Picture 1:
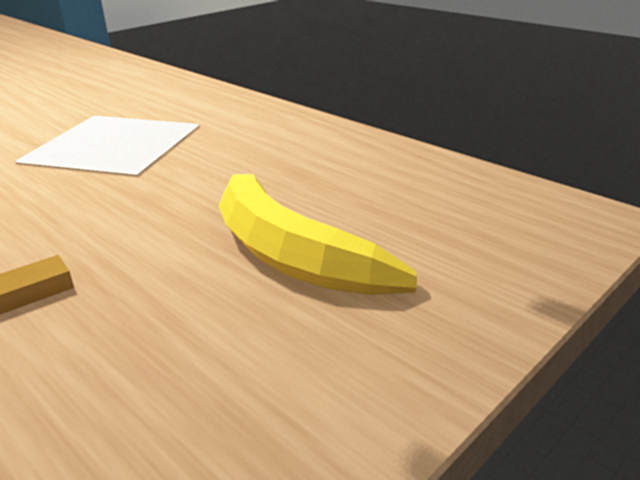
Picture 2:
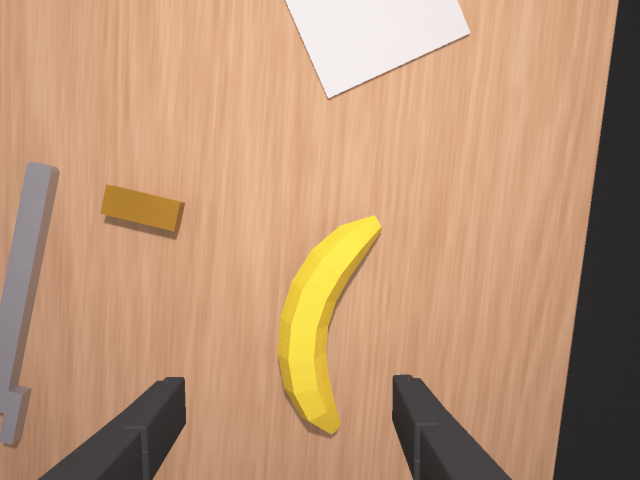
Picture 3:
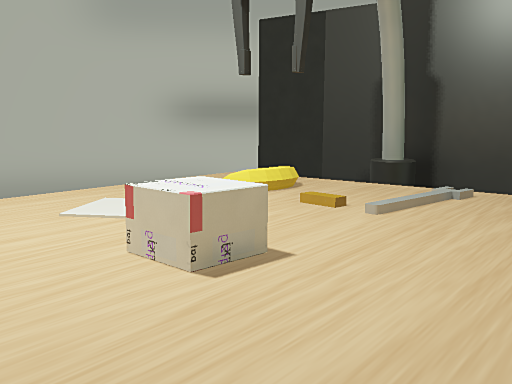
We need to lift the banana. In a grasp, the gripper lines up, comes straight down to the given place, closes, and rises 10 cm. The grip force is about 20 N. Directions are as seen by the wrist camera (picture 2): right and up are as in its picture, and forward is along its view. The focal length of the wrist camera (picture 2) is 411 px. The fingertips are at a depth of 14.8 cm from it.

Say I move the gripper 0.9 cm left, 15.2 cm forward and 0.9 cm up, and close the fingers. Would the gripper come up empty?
No

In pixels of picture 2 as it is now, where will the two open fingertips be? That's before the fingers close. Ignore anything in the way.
(241, 306) and (343, 305)
